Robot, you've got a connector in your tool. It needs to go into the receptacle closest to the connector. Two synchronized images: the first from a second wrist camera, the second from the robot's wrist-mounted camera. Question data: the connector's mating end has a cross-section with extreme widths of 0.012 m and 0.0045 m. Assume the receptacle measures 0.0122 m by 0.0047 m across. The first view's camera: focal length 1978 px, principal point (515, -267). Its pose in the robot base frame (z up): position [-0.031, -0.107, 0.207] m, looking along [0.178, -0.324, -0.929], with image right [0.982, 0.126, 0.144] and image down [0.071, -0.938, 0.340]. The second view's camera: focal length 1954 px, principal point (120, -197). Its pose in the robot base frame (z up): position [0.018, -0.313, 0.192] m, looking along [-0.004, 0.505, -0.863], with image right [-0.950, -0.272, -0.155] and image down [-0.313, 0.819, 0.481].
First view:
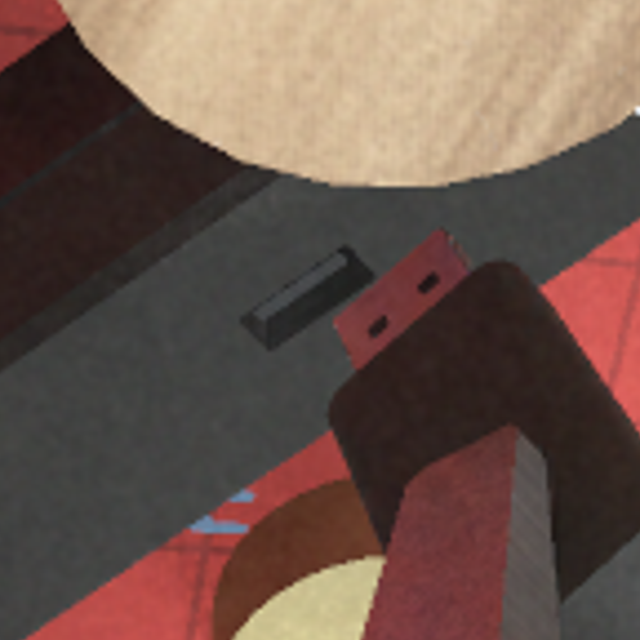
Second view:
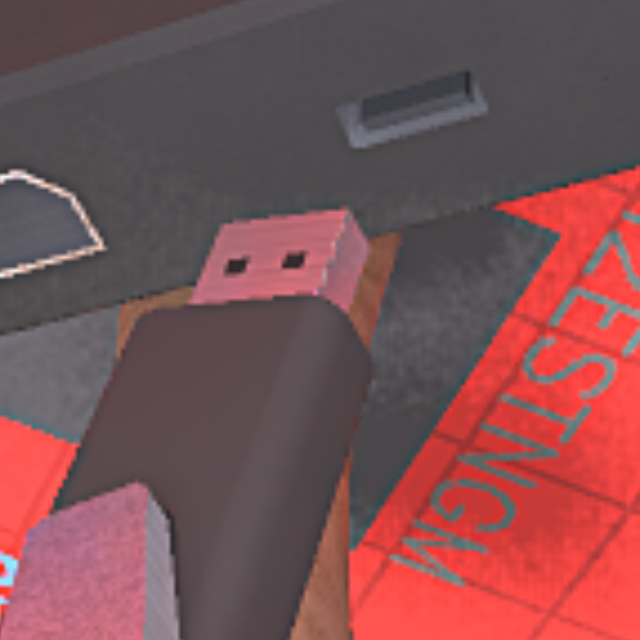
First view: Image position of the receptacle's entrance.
(307, 298)
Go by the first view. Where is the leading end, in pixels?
(401, 289)
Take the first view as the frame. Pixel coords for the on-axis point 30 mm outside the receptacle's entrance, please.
(325, 539)
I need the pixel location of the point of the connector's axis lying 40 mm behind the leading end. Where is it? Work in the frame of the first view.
(561, 582)
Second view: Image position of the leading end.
(295, 234)
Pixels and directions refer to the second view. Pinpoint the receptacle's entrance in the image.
(410, 110)
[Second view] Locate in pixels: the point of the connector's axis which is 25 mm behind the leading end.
(202, 476)
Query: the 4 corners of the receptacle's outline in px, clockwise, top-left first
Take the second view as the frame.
(333, 108), (468, 69), (489, 112), (355, 149)
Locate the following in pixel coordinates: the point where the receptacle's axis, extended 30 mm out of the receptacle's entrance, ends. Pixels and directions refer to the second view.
(399, 368)
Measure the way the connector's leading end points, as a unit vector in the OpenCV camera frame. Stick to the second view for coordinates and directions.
[0.34, -0.53, 0.78]
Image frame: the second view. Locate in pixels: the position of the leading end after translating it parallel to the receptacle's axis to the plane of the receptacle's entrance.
(304, 157)
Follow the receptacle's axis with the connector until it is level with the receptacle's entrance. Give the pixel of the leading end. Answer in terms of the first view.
(391, 221)
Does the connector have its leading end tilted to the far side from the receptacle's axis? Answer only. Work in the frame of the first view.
yes
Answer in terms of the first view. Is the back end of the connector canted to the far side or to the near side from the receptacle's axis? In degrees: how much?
near side, 6 deg
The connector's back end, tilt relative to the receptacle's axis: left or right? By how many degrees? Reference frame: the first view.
right, 11 deg
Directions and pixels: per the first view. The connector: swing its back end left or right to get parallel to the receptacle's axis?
left
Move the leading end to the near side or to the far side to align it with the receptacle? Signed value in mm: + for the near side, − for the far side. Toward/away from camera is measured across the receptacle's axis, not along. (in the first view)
-6.9
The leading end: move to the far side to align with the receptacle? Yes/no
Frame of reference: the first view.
yes
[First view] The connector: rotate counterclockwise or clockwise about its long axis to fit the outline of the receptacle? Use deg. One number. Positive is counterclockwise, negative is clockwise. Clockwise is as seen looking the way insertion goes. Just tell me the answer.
0
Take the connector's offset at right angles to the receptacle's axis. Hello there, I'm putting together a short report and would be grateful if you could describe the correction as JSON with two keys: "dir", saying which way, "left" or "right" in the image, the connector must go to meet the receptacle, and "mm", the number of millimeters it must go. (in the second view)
{"dir": "right", "mm": 8.7}
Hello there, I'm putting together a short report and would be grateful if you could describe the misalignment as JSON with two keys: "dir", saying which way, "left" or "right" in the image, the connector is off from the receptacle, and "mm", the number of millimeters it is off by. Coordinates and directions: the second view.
{"dir": "left", "mm": 8.7}
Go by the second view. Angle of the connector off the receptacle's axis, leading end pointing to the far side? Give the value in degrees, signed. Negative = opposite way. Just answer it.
-5
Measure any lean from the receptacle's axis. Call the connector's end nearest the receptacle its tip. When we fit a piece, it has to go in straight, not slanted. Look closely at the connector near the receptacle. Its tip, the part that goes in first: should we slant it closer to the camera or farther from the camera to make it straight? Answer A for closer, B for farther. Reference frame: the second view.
B
